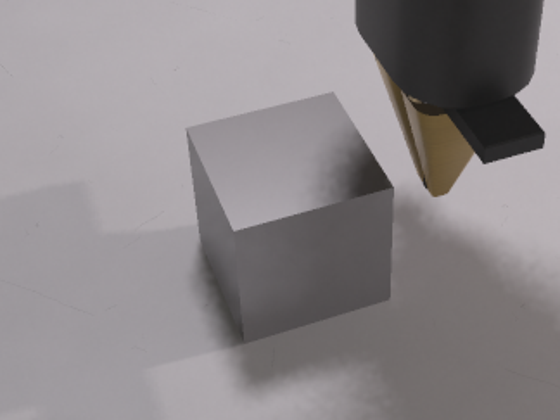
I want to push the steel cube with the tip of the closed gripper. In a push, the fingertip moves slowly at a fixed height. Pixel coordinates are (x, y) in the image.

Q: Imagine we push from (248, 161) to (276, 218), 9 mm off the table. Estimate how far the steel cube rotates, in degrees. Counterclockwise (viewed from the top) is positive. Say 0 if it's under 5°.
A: 0
